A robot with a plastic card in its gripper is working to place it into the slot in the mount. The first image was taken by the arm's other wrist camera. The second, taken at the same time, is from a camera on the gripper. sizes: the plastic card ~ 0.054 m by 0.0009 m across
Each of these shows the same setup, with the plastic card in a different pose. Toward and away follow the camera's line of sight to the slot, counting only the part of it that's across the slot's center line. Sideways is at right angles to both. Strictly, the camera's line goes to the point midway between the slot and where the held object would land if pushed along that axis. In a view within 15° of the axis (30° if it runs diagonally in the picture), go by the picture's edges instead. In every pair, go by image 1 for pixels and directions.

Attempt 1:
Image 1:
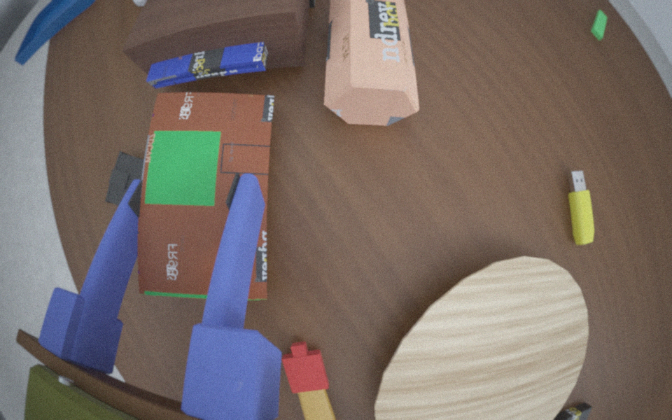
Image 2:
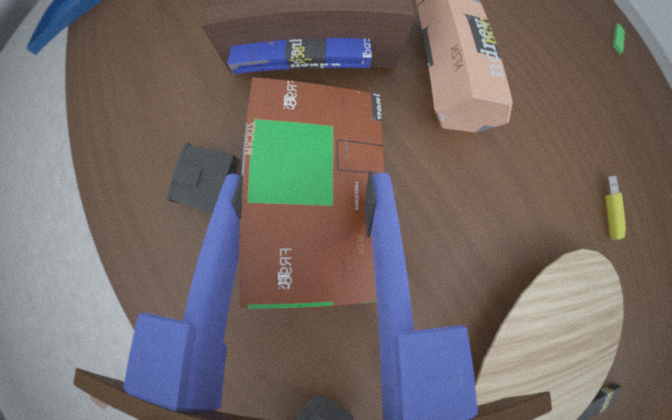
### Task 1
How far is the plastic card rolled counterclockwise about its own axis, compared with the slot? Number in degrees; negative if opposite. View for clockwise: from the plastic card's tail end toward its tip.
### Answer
-17
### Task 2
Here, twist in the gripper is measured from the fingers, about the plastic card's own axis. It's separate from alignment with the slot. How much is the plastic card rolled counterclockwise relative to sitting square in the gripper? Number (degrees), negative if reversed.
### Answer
-17
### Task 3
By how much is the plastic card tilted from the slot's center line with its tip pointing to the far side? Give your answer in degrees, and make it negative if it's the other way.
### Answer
0

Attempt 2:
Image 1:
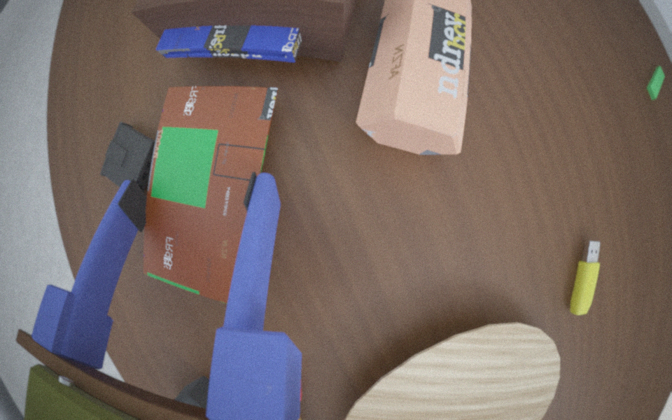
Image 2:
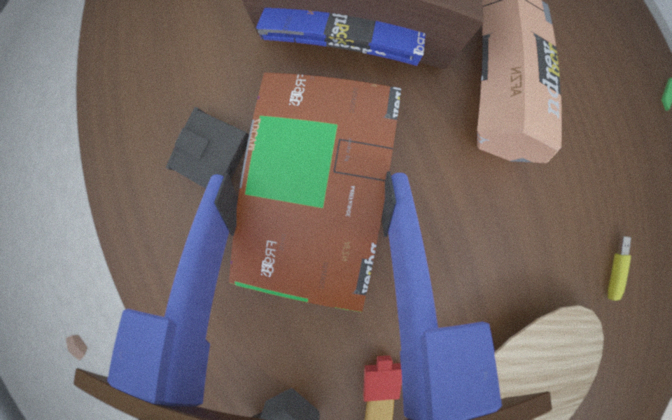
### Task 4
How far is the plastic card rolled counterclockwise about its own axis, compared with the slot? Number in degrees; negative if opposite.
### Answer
4
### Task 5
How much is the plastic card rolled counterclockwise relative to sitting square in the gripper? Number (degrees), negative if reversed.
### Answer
4
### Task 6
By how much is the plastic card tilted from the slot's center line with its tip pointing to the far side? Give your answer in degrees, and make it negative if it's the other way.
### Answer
-1

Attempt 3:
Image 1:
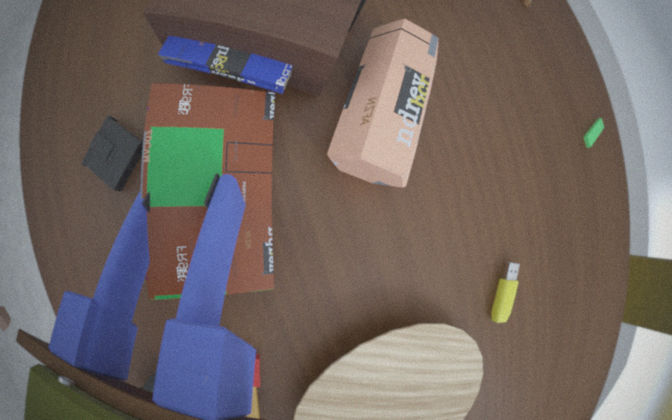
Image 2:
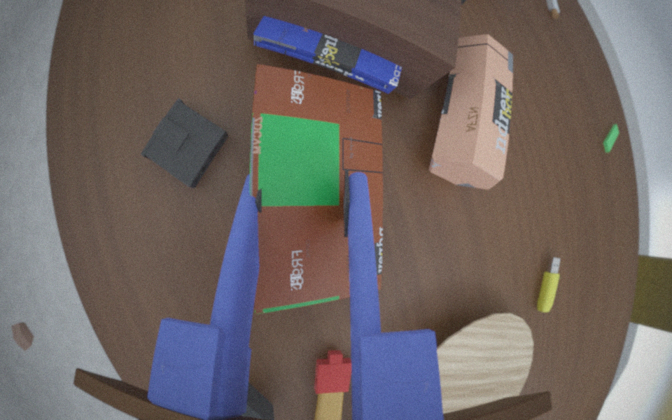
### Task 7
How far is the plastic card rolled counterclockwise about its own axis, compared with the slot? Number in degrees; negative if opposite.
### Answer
-17
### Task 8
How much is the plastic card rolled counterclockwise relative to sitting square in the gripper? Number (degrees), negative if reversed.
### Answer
-30

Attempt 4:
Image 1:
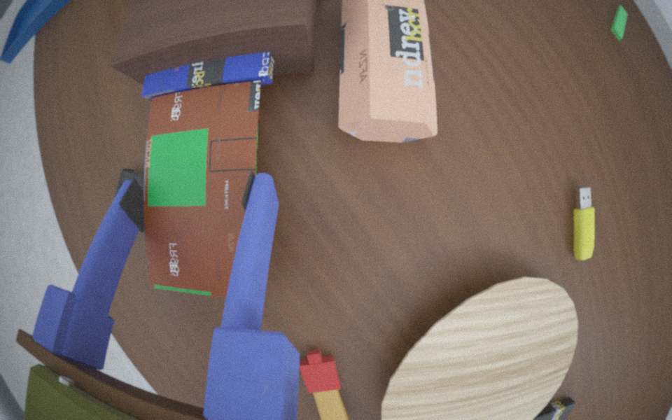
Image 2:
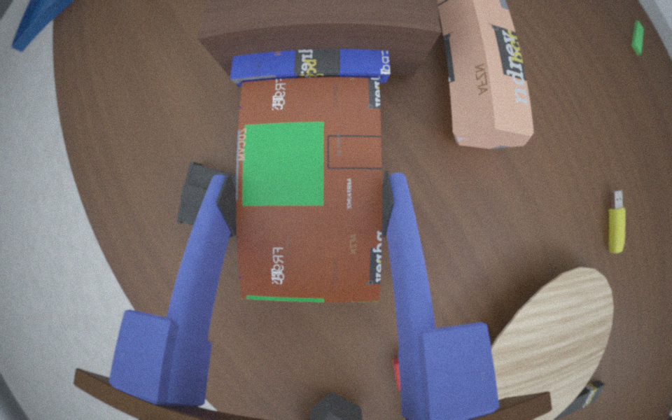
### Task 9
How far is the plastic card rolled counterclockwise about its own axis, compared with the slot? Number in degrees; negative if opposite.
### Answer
0
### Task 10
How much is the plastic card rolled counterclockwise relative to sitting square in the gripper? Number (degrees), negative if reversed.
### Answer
0
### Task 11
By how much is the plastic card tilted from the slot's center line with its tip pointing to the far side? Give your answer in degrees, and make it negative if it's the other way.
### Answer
0

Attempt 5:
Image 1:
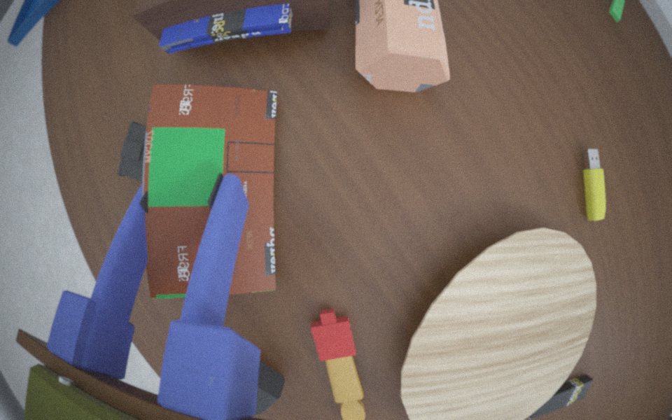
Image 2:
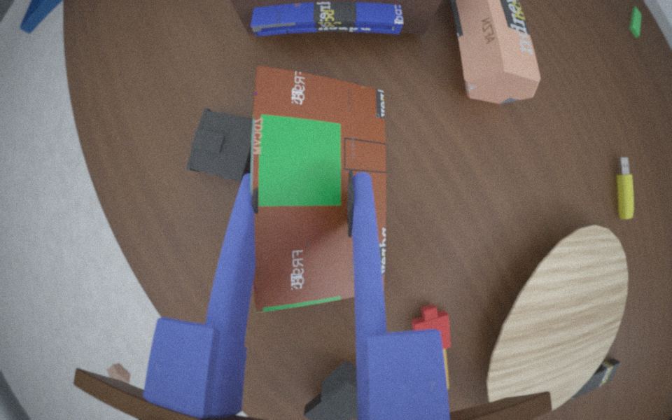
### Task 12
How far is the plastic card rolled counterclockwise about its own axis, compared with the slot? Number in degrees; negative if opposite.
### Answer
-28
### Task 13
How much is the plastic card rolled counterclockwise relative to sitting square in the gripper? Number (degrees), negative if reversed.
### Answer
-27
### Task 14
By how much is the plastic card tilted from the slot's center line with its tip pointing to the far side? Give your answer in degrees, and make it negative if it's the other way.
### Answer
0
